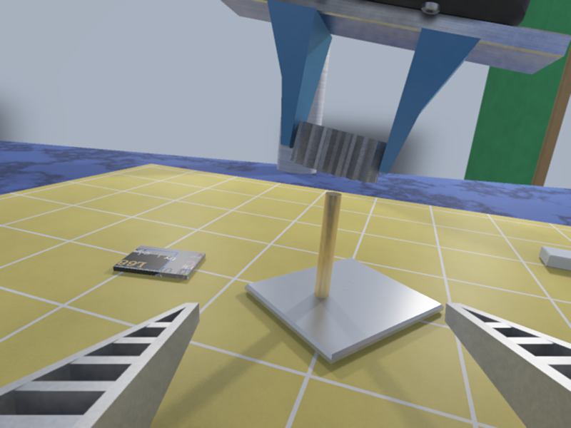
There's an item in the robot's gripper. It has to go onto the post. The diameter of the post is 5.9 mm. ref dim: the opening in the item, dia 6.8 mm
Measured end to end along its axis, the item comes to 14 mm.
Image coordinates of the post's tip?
(333, 193)
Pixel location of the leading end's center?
(332, 170)
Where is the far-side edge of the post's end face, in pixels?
(333, 191)
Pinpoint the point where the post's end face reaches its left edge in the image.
(325, 192)
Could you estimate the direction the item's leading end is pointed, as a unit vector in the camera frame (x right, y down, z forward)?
[-0.24, 0.94, 0.24]
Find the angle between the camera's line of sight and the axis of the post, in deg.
76.7
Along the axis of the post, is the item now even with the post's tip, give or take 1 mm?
No
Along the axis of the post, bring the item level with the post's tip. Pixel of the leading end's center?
(330, 189)
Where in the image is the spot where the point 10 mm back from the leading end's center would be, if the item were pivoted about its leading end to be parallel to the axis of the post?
(336, 143)
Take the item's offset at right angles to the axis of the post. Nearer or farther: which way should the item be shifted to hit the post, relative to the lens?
Nearer
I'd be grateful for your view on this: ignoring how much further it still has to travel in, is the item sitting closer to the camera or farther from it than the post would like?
farther
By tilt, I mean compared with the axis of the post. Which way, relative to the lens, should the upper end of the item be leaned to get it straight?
Toward the lens
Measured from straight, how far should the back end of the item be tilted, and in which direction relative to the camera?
4.6°, toward the camera
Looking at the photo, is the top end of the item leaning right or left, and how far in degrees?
Right, 8.9°
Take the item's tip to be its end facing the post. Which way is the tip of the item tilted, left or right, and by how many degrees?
Left, 8.9 degrees
